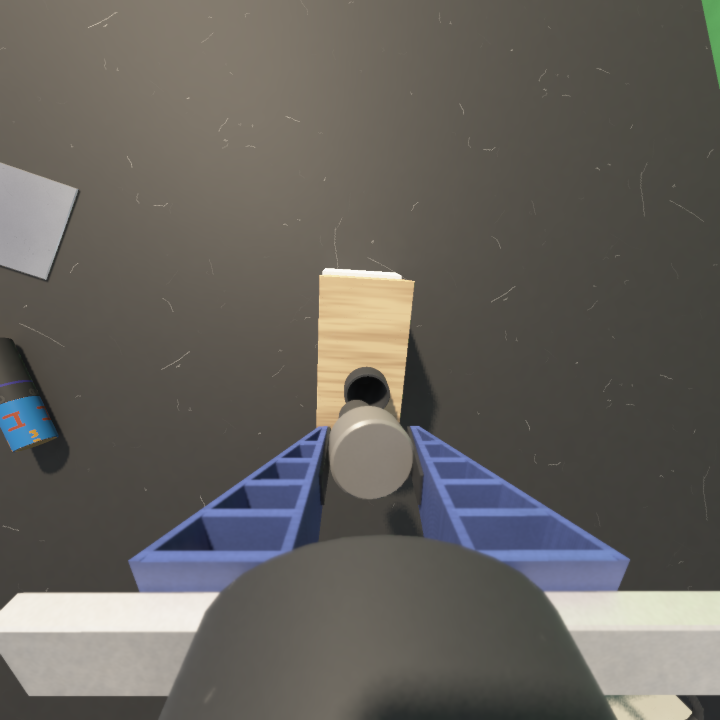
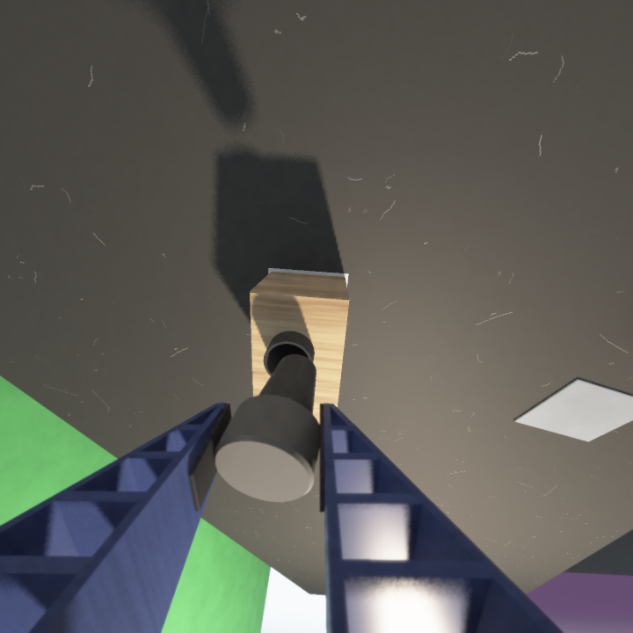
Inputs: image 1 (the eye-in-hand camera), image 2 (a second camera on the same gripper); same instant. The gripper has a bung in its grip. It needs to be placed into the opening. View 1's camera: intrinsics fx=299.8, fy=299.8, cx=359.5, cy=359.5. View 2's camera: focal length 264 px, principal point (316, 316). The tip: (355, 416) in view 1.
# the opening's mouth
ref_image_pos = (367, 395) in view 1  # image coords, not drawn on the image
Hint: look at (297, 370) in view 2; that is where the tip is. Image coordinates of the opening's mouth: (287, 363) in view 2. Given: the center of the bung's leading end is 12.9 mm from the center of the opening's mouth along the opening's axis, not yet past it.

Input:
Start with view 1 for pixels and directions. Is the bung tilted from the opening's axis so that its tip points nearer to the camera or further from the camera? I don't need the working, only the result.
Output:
further

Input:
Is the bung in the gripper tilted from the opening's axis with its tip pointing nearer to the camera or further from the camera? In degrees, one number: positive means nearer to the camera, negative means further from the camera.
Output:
-6
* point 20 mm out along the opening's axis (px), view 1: (370, 413)
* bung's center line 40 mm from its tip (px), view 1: (372, 457)

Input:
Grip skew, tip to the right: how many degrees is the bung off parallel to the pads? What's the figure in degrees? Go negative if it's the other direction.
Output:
-9

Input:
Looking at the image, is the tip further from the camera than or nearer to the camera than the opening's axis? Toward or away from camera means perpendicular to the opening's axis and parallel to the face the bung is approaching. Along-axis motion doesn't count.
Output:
further

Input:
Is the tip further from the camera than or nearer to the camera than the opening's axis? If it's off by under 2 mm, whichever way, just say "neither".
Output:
further
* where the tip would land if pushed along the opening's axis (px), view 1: (354, 404)
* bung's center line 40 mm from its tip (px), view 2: (265, 463)

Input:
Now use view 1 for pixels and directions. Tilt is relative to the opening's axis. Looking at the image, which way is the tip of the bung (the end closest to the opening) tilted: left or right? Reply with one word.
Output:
left

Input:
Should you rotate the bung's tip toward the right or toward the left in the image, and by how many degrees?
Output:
Toward the right, 7°
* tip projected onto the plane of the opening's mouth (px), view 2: (301, 354)
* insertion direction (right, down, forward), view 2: [0.06, -0.36, 0.93]
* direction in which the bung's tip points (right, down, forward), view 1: [-0.15, -0.16, 0.98]
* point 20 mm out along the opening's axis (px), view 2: (279, 390)
